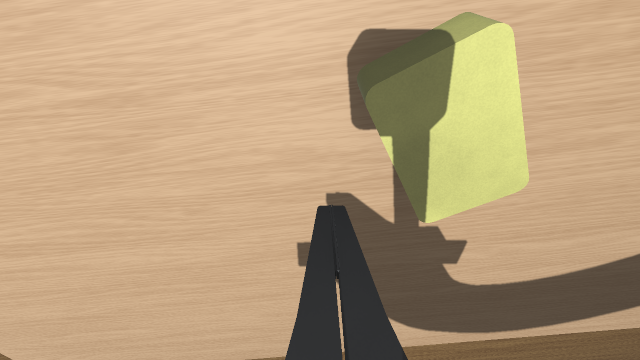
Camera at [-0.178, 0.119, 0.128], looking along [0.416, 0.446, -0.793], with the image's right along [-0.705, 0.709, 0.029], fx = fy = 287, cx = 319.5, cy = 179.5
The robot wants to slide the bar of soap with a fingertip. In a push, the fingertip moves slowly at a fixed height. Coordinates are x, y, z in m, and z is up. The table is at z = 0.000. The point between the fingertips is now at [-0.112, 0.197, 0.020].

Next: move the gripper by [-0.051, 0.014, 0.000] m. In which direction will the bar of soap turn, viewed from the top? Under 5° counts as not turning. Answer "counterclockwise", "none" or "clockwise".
counterclockwise

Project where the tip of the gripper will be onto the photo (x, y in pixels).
[430, 166]

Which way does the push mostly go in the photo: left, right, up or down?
right

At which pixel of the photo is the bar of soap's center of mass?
[445, 132]

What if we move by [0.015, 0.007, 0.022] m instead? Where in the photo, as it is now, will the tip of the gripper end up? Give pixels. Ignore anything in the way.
[321, 263]

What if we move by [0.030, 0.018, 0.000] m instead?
[315, 250]

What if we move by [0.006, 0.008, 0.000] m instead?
[333, 221]

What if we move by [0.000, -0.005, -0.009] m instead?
[323, 192]

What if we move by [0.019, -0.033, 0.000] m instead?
[257, 195]

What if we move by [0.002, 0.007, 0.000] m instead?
[336, 217]
